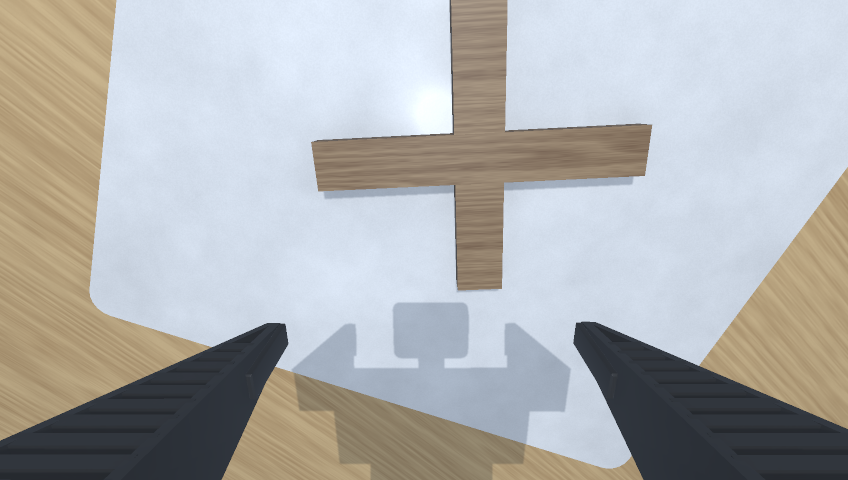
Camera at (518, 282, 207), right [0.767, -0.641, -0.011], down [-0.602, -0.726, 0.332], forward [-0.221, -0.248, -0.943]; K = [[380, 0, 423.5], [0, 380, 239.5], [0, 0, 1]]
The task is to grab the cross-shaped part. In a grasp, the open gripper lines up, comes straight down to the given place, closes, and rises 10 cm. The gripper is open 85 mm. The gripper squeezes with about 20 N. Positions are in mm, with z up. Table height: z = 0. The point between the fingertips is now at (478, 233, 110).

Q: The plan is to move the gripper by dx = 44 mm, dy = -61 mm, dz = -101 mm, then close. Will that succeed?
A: No

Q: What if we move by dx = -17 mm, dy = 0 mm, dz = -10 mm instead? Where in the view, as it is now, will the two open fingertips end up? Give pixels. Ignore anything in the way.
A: (262, 344) and (517, 343)

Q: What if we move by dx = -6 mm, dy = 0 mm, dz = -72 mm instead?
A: (331, 255) and (509, 254)
